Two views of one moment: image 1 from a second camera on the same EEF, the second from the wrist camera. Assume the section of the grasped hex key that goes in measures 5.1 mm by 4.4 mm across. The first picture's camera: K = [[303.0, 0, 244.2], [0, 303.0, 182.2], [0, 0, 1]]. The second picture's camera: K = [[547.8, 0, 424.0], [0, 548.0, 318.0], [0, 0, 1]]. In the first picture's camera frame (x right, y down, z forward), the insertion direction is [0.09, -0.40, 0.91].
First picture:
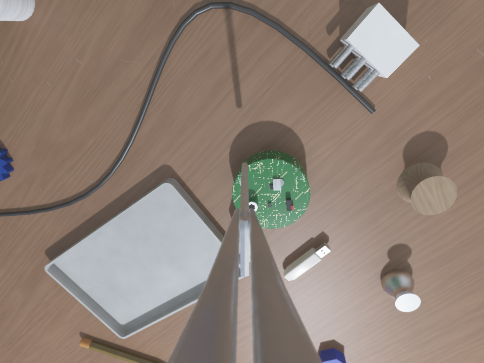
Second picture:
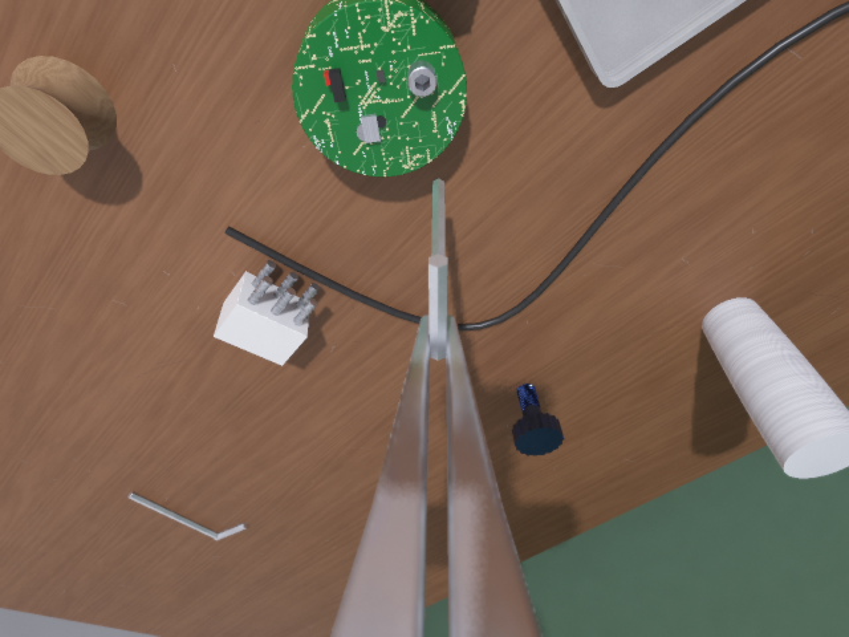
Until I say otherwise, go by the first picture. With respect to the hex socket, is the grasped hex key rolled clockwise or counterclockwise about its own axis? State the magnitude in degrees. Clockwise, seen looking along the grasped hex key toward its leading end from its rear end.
clockwise, 5.5°
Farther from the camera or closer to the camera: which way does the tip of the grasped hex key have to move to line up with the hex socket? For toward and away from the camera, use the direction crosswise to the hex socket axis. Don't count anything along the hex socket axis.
farther
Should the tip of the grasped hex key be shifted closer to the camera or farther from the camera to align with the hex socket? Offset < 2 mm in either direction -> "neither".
farther
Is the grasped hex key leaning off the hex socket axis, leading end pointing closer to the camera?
no
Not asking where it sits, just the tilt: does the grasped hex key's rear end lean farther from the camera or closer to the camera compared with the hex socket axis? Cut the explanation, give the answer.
closer
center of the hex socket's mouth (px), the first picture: [251, 207]
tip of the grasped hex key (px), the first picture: [244, 165]
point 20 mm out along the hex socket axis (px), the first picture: [249, 220]
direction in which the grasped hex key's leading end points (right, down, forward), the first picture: [0.00, -0.38, 0.93]
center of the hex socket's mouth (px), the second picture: [422, 82]
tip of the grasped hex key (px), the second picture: [438, 184]
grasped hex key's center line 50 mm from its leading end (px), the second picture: [438, 266]
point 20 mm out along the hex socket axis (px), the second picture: [426, 106]
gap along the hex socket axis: 3.7 mm
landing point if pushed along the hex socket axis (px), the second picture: [437, 179]
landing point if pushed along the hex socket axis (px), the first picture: [245, 163]
